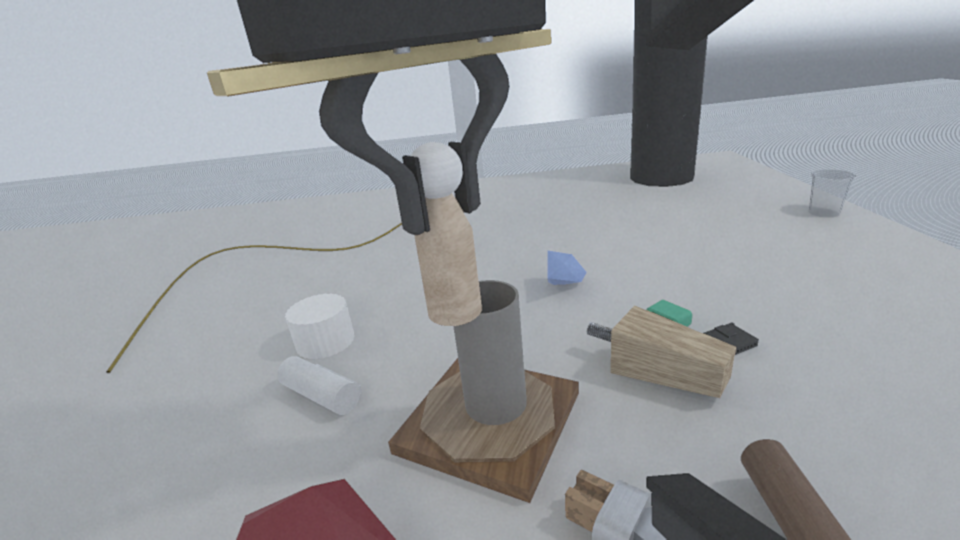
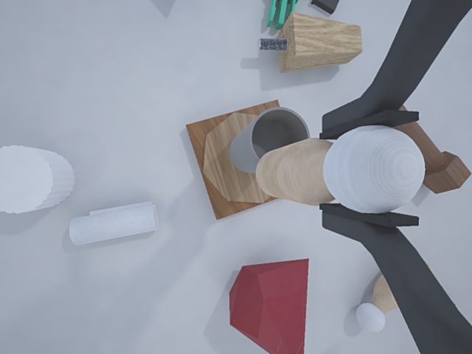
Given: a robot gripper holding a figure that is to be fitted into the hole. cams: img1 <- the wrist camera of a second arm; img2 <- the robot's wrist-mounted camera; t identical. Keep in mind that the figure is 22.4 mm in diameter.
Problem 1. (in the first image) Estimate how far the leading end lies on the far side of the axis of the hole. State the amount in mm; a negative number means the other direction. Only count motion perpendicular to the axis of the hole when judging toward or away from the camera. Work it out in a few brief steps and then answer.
The first image: leading end at (455, 311), hole at (484, 296)
The second image: leading end at (278, 173), hole at (280, 138)
Let g be the gap along the axis, d the offset away from the first image's camera, and s the offset to the right in the first image
s ≈ -13.1 mm
In the first image it looks -5.0 mm out along the axis: 0.87 g + 0.49 d + 0.02 s = -5.0
In the second image it looks 14.6 mm across the axis (down is positive): -0.9 d - 0.43 s = 14.6
Solving: g = 0.2 mm, d = -10.0 mm
So: -10.0
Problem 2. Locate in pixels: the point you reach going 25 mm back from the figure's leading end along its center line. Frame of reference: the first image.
(447, 257)
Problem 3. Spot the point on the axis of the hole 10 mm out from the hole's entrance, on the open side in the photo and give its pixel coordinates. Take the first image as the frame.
(481, 276)
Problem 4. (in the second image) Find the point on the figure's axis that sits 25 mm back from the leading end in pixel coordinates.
(302, 172)
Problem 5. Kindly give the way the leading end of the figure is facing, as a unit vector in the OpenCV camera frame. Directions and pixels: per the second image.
[-0.18, 0.00, 0.98]
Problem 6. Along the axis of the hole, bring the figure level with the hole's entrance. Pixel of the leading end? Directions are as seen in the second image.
(278, 173)
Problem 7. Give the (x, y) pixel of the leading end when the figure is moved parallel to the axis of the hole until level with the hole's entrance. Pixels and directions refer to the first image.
(455, 312)
